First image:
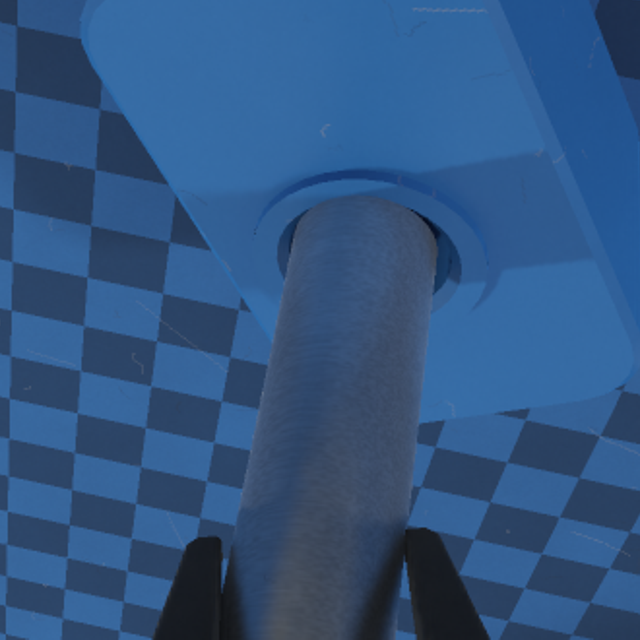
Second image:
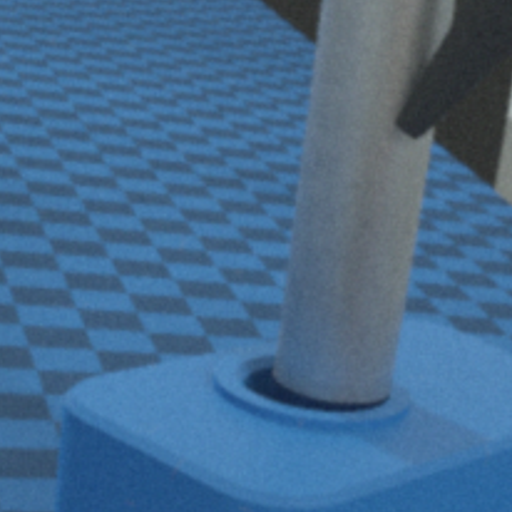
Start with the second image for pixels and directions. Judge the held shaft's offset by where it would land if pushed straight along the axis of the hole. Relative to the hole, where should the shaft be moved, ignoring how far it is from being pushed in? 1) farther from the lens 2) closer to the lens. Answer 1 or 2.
2

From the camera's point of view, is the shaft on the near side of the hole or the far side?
The far side.

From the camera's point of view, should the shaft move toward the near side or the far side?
Toward the near side.

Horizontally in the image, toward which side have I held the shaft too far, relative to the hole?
The right.
